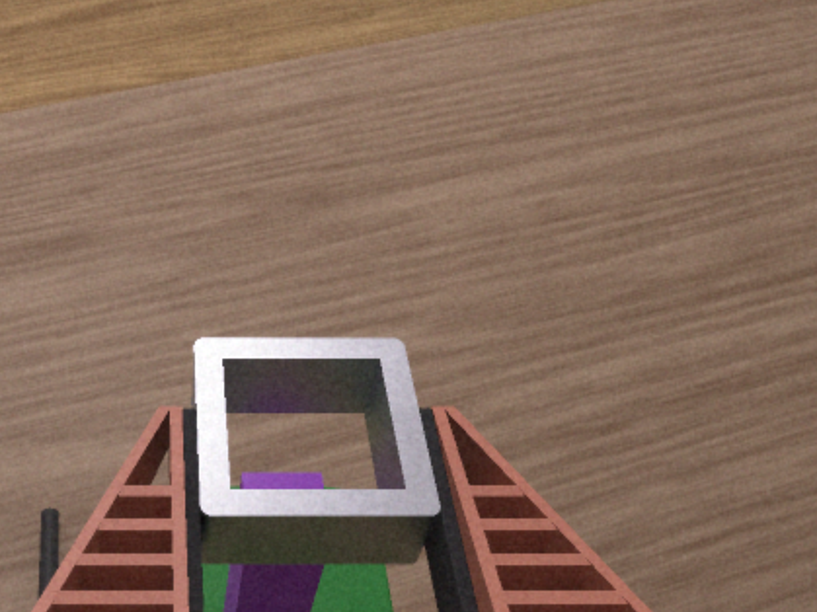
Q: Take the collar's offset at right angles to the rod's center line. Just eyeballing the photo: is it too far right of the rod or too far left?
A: It's too far right.
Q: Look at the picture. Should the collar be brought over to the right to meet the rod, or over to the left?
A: left
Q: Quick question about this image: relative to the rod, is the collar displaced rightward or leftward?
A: It's displaced rightward.
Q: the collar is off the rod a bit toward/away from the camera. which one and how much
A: toward, 2.6 mm
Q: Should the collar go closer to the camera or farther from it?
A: Farther
